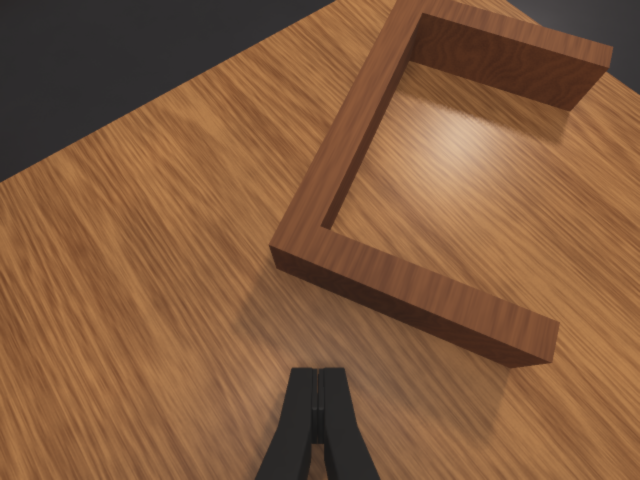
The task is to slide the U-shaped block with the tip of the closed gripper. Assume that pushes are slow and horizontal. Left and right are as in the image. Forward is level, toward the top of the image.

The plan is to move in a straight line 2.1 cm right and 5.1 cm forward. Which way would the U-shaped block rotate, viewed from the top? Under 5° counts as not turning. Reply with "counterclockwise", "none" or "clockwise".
none
